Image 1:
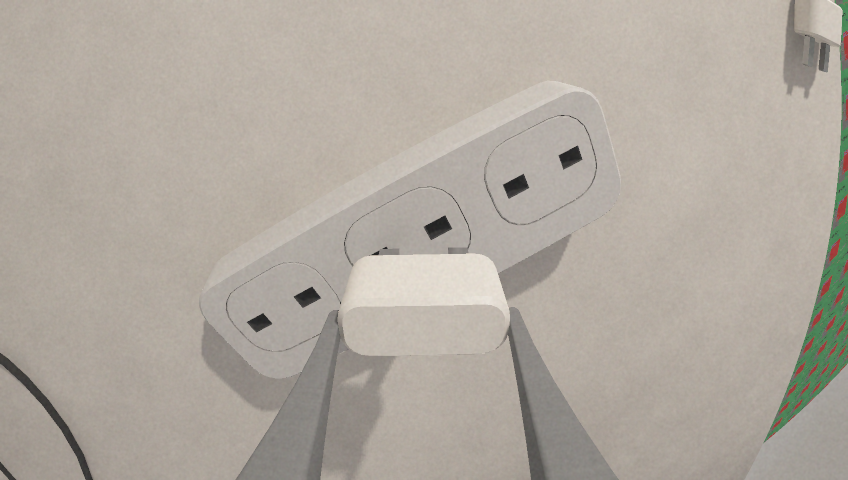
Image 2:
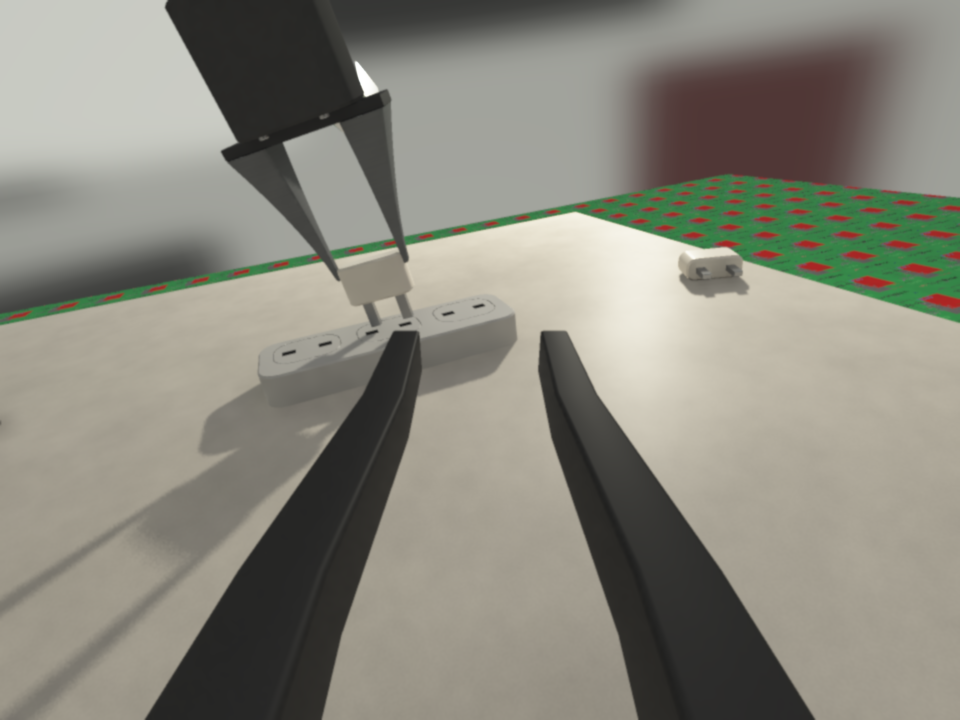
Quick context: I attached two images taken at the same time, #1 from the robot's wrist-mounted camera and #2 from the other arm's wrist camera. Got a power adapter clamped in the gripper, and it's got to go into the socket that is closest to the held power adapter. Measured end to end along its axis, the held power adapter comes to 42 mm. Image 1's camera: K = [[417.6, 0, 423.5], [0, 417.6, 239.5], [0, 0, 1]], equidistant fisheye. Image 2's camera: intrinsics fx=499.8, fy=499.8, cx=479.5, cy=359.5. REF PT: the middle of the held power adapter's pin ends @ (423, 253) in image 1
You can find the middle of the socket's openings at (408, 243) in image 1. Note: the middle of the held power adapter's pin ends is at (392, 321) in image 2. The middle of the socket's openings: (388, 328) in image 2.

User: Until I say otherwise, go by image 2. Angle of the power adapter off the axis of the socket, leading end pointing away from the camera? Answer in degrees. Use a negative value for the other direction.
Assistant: -5.6
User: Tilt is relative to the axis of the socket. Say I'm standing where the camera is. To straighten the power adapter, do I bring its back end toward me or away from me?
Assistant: Toward
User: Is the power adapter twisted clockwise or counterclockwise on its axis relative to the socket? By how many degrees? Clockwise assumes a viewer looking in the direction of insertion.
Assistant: 25.5° clockwise
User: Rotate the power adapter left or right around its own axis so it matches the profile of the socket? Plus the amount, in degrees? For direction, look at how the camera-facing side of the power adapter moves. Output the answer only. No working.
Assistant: 25.5° right
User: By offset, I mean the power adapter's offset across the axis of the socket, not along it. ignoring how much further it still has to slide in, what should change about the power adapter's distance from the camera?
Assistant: make it farther
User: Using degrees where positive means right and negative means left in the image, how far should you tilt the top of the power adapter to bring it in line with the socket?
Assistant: 8.7°
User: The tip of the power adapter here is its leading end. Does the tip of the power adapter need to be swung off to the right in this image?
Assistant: No.
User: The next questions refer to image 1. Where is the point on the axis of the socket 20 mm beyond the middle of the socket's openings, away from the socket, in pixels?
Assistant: (418, 274)
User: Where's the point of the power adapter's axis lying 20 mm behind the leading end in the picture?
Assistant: (423, 284)
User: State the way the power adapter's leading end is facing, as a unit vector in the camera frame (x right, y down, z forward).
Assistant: [0.00, -0.42, 0.91]
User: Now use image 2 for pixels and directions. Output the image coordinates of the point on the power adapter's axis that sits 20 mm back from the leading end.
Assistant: (381, 292)
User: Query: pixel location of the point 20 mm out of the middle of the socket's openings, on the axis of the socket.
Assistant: (382, 299)
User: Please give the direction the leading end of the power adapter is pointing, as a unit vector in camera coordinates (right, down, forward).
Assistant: [0.28, 0.88, 0.38]
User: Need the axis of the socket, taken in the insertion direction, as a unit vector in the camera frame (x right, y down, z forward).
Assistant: [0.12, 0.88, 0.45]
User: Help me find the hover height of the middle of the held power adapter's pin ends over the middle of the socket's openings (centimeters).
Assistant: 0.51
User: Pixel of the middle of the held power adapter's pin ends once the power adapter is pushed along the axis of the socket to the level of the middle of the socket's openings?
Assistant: (394, 328)
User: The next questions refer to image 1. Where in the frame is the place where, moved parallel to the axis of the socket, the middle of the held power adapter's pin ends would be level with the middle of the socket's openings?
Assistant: (421, 245)
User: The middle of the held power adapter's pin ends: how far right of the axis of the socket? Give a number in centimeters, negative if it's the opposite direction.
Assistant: +0.36
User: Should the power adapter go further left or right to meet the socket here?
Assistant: left
